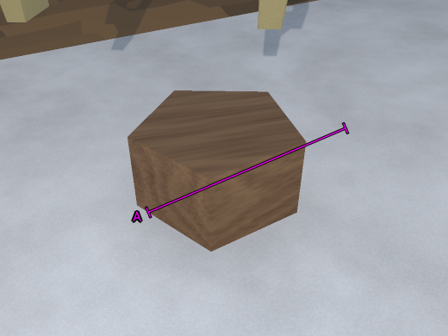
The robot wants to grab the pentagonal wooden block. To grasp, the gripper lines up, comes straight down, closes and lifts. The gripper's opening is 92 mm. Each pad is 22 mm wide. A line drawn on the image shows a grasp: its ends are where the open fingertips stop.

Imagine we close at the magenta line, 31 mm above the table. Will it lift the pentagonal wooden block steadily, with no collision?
Yes
